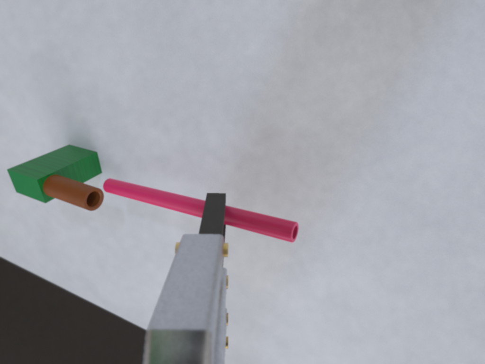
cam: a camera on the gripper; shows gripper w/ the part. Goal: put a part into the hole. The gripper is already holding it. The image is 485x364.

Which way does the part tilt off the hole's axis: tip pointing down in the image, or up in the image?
Down
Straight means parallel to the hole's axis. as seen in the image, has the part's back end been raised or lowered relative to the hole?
it's been raised.
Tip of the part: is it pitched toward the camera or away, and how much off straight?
Away, 8°
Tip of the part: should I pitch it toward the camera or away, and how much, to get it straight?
Toward, 8°
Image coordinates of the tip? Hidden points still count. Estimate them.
[109, 185]
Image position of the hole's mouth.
[94, 199]
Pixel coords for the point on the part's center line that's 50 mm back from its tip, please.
[165, 199]
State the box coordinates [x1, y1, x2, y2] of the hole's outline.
[87, 191, 100, 207]
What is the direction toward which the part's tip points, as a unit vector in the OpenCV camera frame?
[-0.86, -0.16, 0.48]
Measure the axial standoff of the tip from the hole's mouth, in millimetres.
7.1 mm
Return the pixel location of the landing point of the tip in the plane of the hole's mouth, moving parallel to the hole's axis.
[101, 182]
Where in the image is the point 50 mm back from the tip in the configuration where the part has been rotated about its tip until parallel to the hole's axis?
[171, 205]
